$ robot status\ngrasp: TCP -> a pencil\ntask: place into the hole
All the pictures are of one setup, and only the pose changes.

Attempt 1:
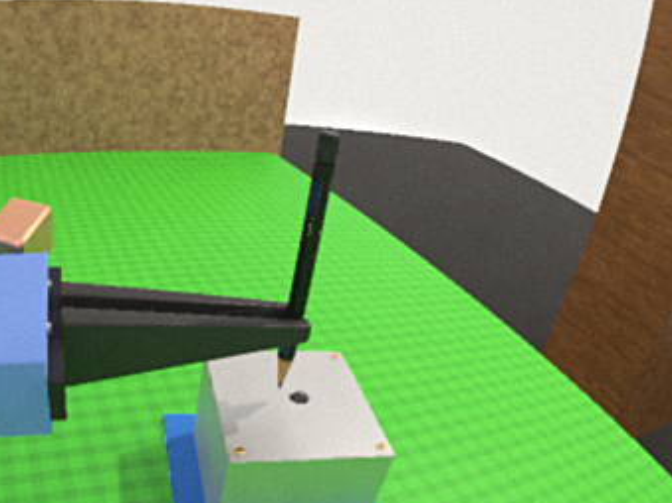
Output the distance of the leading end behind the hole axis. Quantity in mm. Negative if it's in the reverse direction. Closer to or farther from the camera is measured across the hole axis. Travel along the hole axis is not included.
-5.8
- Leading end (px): (279, 389)

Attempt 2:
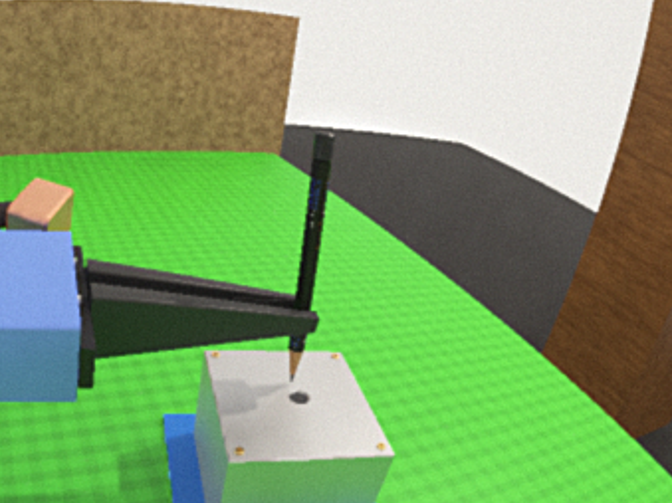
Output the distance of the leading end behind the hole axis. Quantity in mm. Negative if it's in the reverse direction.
8.9
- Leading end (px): (291, 381)

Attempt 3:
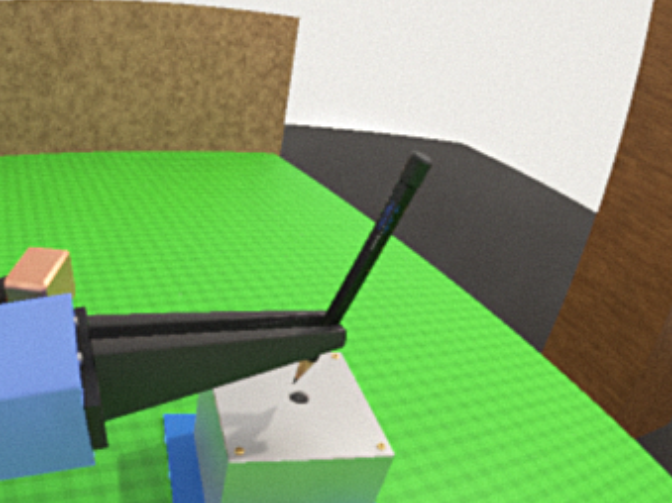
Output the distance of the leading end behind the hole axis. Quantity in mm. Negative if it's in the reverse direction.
-5.9
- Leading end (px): (293, 383)

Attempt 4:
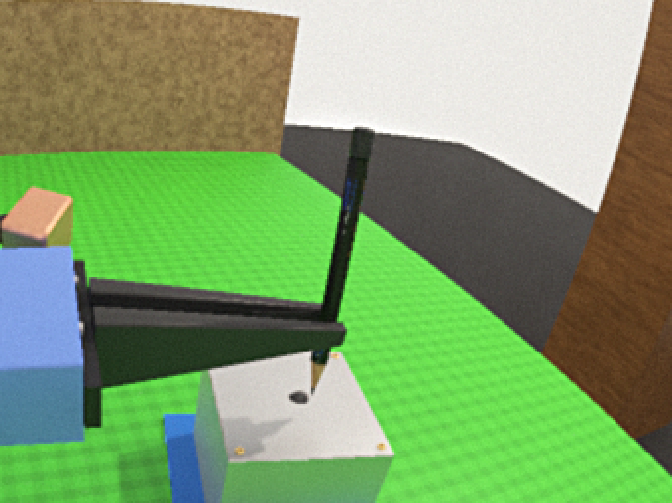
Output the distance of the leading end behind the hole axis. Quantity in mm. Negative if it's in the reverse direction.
-10.8
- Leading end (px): (311, 394)

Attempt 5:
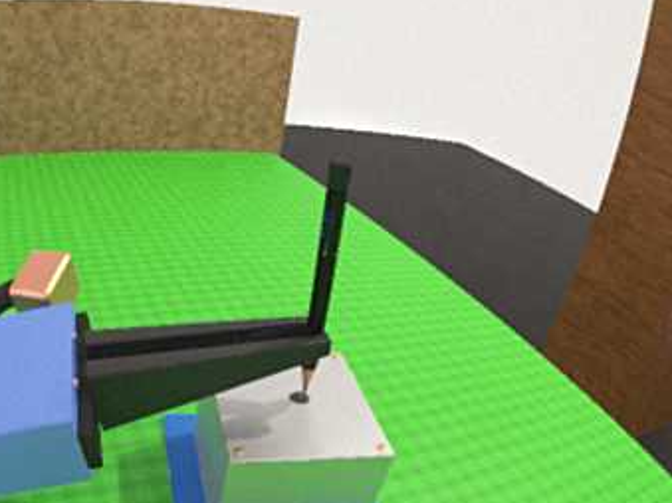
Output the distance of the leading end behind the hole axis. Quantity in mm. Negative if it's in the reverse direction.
3.2
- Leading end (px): (304, 392)

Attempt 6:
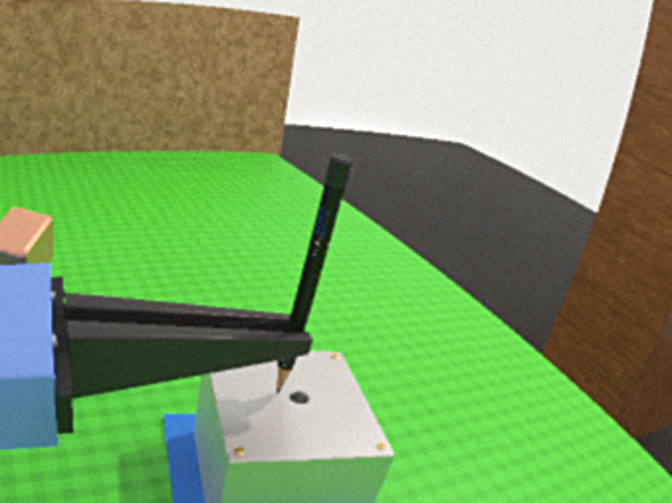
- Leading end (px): (277, 393)

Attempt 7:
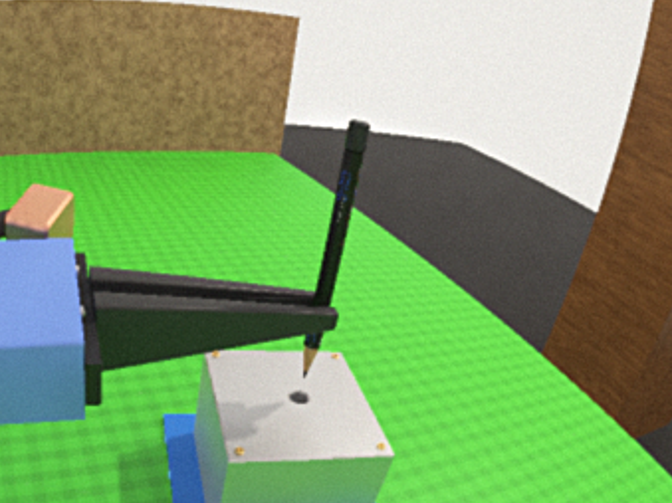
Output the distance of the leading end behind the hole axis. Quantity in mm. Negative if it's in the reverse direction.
0.0
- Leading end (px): (304, 377)

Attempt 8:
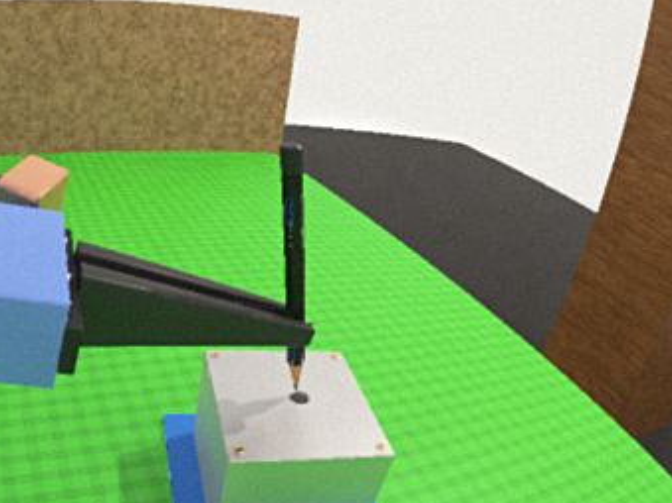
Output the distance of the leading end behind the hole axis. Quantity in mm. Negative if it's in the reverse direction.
0.5
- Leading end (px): (295, 390)
